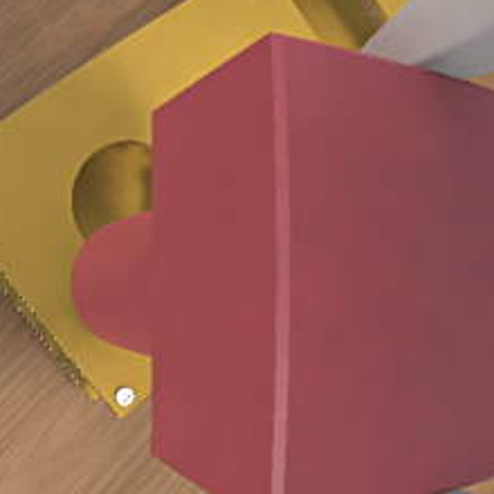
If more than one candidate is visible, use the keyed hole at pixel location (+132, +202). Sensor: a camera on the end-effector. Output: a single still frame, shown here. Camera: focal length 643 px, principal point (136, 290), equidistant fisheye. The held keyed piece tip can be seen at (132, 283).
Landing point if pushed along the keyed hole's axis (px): (125, 283)
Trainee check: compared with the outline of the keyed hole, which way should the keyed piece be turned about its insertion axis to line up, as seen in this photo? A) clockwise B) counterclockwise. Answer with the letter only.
B
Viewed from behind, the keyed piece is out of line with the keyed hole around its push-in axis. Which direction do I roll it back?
Counterclockwise
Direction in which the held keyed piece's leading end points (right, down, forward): [-0.33, -0.01, 0.94]
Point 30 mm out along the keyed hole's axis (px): (167, 190)
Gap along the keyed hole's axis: 6.7 mm
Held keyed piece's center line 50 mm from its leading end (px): (199, 283)
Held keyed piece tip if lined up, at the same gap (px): (139, 199)
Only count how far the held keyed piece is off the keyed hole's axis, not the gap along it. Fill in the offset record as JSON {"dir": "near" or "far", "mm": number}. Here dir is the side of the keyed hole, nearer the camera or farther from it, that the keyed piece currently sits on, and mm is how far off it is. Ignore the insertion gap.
{"dir": "near", "mm": 7.2}
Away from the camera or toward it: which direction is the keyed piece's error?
Toward the camera.
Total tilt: 0.4°
